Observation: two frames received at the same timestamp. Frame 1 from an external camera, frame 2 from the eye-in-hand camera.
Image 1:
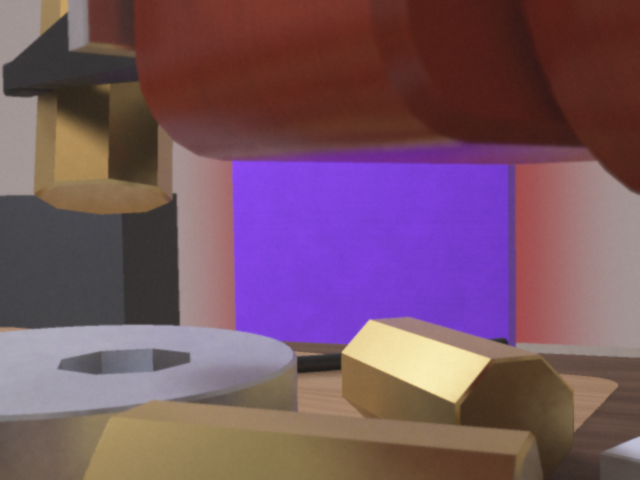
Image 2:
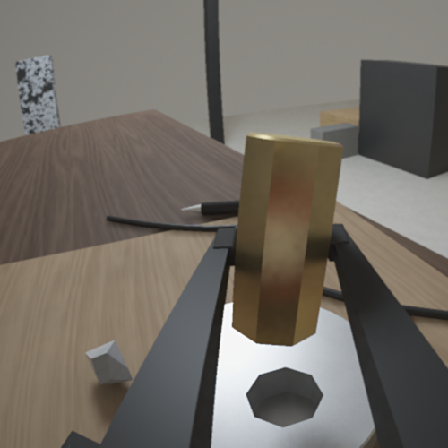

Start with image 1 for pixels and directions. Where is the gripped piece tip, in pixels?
(104, 199)
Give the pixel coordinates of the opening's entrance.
(126, 360)
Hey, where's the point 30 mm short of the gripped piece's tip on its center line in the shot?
(106, 91)
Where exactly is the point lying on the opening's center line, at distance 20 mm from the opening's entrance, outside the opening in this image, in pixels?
(124, 284)
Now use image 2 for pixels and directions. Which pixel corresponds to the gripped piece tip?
(273, 324)
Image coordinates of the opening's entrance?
(284, 395)
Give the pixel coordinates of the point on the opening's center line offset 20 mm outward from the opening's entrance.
(281, 369)
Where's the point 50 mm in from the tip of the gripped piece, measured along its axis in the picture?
(286, 202)
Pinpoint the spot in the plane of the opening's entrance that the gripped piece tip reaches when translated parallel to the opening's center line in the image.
(279, 385)
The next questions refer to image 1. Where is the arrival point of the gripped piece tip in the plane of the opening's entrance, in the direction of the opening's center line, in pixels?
(108, 358)
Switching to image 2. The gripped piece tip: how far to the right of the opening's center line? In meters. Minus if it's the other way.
-0.0018
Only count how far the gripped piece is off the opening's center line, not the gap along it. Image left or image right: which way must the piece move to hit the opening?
Image right
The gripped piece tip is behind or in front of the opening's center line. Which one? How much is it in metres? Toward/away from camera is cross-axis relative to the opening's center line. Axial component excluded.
Behind, 0.0061 m
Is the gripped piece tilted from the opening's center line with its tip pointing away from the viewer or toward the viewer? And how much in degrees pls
Toward, 12°
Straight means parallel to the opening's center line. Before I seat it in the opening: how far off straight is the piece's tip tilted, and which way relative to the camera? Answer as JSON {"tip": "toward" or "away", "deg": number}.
{"tip": "toward", "deg": 12}
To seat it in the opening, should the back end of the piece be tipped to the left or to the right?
left
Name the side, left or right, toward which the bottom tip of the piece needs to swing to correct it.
right
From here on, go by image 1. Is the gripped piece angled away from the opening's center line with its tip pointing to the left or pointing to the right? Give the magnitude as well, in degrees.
Left, 3°
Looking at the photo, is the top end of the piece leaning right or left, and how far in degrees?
Right, 3°
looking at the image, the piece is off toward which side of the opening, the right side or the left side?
the left side
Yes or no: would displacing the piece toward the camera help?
Yes
